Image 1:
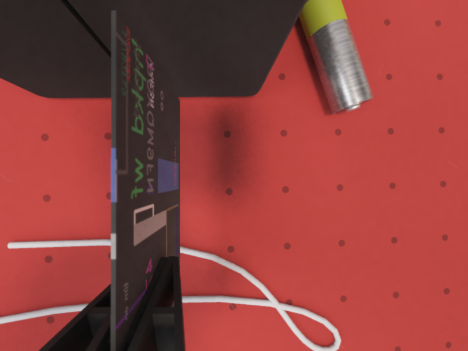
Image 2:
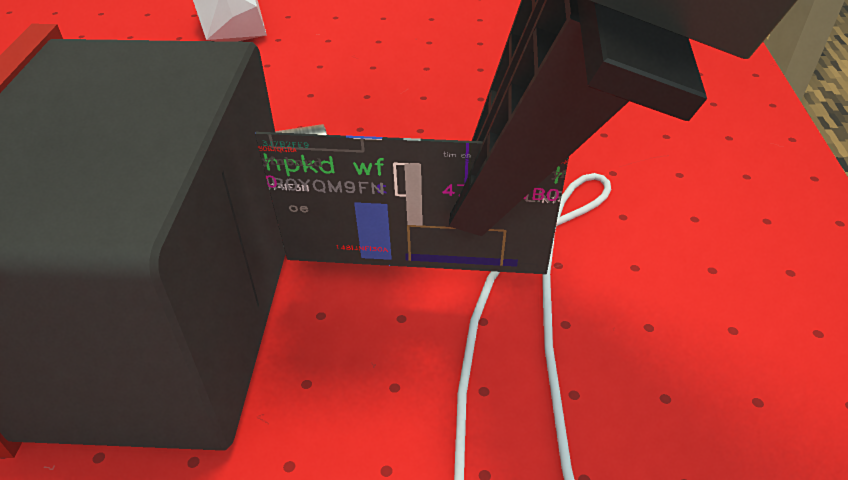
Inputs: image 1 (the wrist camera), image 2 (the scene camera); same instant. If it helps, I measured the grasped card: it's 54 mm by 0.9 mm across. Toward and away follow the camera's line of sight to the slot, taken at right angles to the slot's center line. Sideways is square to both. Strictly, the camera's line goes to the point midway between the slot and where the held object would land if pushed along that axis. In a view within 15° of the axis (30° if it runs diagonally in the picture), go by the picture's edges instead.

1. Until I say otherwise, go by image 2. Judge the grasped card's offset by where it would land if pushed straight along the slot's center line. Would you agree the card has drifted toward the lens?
No
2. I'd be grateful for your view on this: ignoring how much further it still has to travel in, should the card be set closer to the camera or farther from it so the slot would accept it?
closer
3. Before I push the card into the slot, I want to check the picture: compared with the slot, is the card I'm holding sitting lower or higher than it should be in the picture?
higher
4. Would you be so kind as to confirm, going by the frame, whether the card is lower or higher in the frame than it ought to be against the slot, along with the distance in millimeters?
Higher, 13.3 mm
